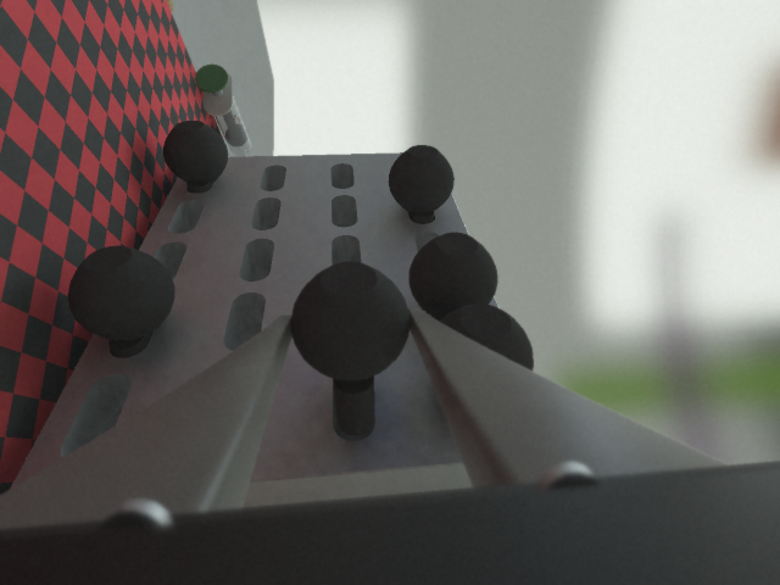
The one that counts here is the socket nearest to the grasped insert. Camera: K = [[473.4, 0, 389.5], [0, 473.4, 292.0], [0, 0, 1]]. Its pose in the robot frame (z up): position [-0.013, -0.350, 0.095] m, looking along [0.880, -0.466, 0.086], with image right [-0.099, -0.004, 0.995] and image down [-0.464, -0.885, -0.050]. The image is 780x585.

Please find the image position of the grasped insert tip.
(354, 396)
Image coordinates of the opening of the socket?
(352, 397)
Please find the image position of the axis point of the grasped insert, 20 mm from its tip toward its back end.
(352, 349)
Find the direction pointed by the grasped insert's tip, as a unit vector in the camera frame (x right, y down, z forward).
[-0.02, 0.77, 0.64]
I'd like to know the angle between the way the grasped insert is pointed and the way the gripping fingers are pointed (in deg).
64 degrees
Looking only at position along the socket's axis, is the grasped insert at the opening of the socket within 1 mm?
yes
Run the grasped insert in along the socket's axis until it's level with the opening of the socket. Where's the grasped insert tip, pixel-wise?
(354, 396)
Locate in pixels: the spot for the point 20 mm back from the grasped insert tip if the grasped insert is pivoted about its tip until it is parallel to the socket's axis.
(352, 349)
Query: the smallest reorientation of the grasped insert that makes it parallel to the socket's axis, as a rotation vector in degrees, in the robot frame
[0, 0, 0]
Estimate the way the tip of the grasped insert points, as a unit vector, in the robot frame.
[0.21, -0.98, 0.00]
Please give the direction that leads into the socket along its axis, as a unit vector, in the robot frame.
[0.21, -0.98, 0.00]
